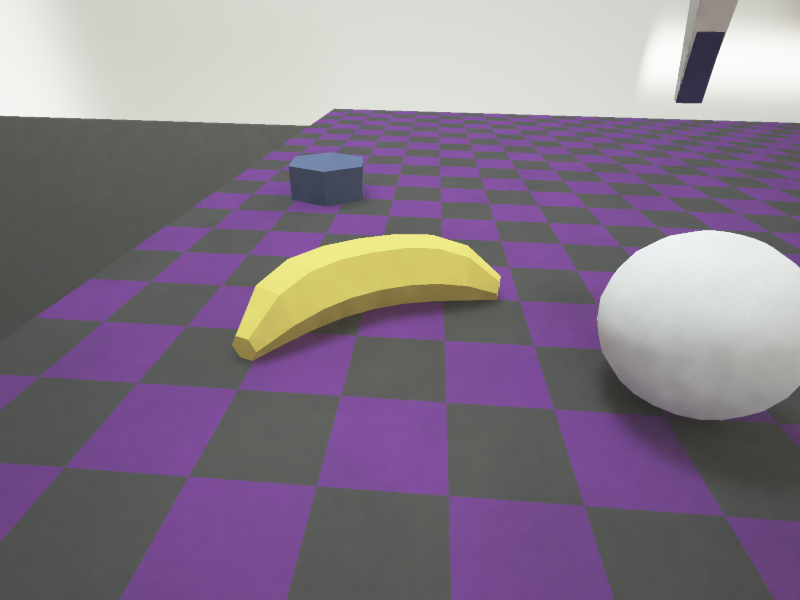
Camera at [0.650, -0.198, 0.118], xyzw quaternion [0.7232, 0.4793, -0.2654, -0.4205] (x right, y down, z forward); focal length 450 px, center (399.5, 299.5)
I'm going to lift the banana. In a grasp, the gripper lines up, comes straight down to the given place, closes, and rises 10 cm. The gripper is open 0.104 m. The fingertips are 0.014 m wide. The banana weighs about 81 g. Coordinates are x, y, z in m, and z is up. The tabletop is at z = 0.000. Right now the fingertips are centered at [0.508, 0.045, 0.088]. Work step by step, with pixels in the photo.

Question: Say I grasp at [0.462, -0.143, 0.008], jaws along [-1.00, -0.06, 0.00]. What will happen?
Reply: Open fingertips: [312, 253] and [389, 349]
Their height above the table: 0.008 m
Way in: clear.
The fingers overlap it by 0.023 m from their tips.
Width at the pads: 0.036 m
Once gripped, the pads press on it about 5° from head-on.
Weight: about 81 g
Center of mass: [370, 280], 0.015 m horizontally from the middle of where it's gripped
The pads can hold that.
Answer: It's held firmly, and lifts cleanly.
